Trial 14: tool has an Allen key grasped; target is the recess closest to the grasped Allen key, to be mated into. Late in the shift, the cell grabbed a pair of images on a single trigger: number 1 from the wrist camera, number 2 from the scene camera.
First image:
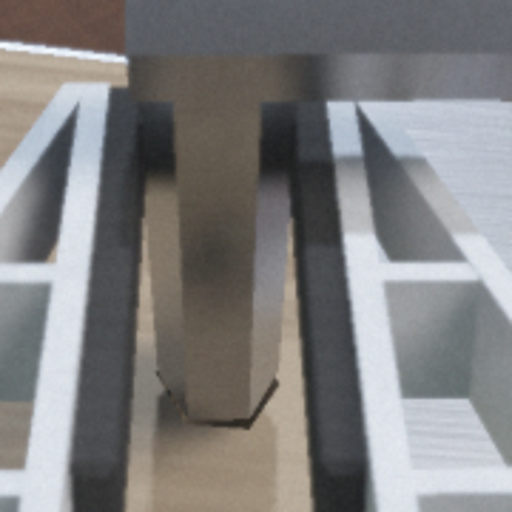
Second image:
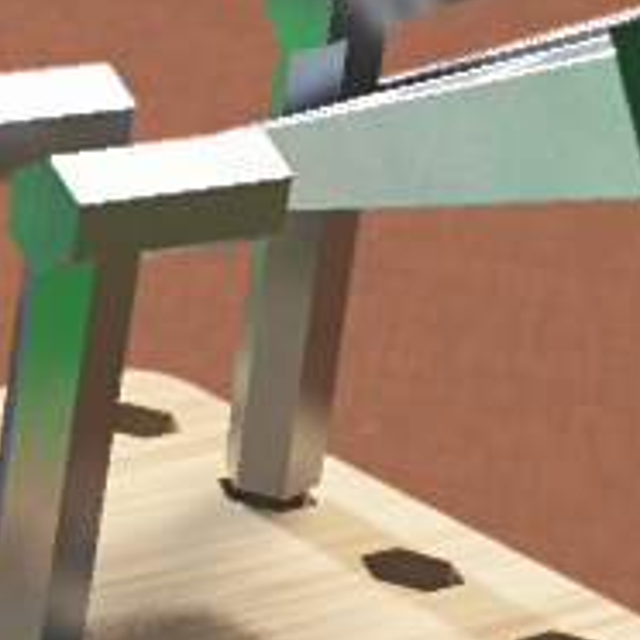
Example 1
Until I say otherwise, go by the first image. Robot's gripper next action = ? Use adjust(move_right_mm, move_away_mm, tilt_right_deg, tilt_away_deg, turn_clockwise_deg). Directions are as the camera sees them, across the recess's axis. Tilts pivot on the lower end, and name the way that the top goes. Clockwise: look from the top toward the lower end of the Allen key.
adjust(0.1, 0.6, 8, 10, 1)

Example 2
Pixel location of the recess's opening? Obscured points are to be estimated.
(218, 378)

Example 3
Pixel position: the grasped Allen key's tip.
(218, 373)

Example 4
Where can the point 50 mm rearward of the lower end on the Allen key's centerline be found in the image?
(216, 21)

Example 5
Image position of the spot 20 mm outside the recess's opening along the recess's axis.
(267, 242)

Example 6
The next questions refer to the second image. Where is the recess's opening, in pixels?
(267, 491)

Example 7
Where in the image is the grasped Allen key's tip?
(271, 477)

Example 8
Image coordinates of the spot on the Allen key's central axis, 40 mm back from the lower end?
(322, 100)

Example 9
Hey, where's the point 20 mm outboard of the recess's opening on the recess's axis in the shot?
(300, 293)

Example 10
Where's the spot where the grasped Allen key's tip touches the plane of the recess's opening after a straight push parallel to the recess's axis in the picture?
(268, 494)

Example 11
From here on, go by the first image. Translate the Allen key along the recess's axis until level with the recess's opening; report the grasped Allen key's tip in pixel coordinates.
(214, 384)
